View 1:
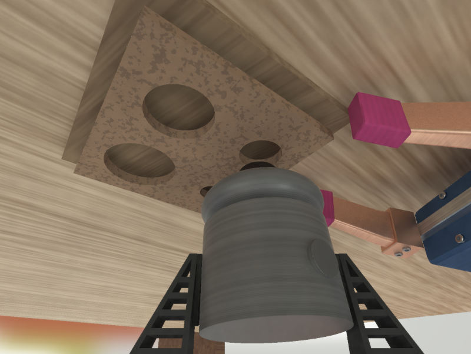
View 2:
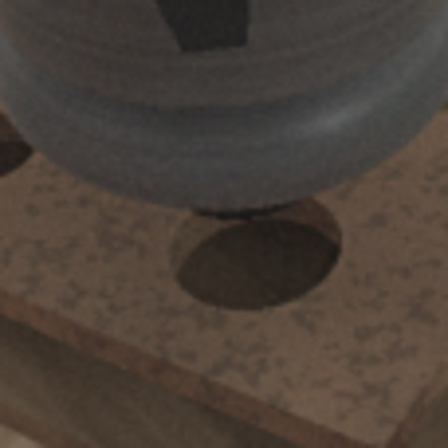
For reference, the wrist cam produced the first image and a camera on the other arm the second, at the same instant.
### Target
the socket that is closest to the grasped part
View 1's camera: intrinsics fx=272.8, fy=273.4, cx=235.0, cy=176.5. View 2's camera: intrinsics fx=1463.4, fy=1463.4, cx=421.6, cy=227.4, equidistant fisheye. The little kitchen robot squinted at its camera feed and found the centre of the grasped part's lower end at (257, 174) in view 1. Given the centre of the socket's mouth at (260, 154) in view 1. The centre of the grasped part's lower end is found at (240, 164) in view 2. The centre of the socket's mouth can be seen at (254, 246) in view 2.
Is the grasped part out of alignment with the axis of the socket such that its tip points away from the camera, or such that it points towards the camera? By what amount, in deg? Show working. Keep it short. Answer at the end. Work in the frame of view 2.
Tip at (240, 164)
10 mm back along its center line: (234, 98)
If it were straight, that would be at (228, 97)
The difference has a component of 2.0 px towards the camera
At about 5.49 px/mm, that's 2.0 / 5.49 = 0.4 mm
Its tail end leans asin(0.4 / 10) = 2° that way, so its tip points away from the camera
=> Away, 2 degrees
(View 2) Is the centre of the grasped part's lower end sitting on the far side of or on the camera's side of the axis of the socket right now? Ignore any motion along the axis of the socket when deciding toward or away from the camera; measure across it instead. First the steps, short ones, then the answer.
View 2: tip at (240, 164), socket at (254, 246)
View 1: tip at (257, 174), socket at (260, 154)
Let g be the gap along the axis, d the offset away from view 2's camera, and s the offset to the right in view 2
s ≈ -0.1 mm
In view 2 it looks 9.7 mm out along the axis: 0.72 g + 0.69 d = 9.7
In view 1 it looks -1.8 mm across the axis (right is positive): -1.0 d + 0.05 s = -1.8
Solving: g = 11.8 mm, d = 1.8 mm
=> Far side
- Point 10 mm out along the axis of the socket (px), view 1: (261, 171)
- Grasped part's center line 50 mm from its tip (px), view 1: (269, 284)
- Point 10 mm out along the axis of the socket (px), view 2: (244, 185)
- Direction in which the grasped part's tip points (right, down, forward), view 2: [-0.02, 0.70, 0.71]
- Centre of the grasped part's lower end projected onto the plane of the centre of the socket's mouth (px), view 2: (252, 236)
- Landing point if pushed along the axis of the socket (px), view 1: (256, 155)
